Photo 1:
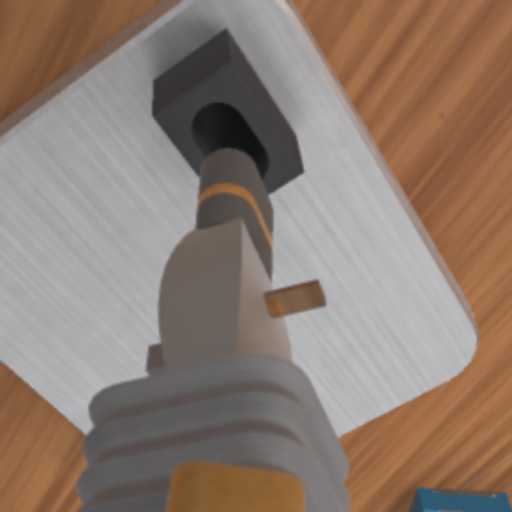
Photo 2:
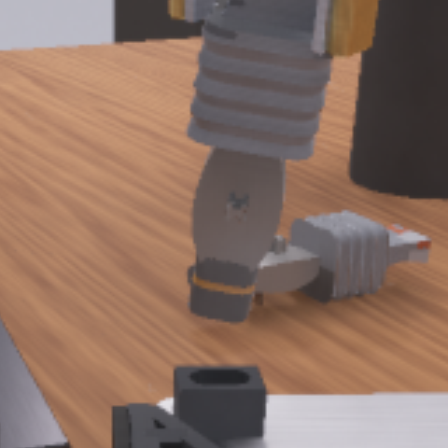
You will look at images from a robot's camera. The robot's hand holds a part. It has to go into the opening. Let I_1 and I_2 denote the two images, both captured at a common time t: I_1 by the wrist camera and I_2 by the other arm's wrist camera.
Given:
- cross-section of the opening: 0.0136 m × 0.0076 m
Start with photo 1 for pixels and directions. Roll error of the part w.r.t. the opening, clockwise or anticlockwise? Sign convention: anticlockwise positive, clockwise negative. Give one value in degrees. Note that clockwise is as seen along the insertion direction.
-13

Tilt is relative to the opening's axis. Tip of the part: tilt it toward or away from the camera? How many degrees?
Away, 9°

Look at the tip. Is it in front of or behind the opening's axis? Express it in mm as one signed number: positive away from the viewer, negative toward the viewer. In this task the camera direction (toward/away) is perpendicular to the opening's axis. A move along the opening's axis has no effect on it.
-1.5

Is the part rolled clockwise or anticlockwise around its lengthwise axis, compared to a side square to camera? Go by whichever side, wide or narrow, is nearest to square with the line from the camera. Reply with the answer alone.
Anticlockwise

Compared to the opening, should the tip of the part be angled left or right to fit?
Left.

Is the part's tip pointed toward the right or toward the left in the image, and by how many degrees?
Toward the right, 6°
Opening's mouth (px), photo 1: [230, 146]
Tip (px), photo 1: [237, 189]
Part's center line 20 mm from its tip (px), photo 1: [231, 300]
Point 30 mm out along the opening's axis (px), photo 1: [244, 264]
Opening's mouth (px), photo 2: [220, 377]
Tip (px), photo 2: [217, 311]
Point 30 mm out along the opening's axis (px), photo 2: [228, 246]
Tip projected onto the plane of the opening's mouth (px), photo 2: [214, 375]
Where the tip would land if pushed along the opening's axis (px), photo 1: [231, 136]

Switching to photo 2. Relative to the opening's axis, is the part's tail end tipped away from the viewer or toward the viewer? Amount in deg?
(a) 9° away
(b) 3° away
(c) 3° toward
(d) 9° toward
d
